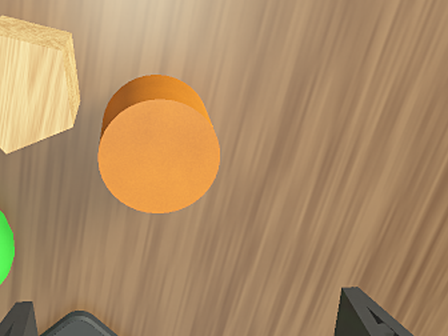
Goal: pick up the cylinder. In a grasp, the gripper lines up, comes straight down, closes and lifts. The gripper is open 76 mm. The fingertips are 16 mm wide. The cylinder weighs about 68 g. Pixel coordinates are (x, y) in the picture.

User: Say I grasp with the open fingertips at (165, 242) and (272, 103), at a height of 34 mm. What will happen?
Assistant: It slips out as the fingers close.
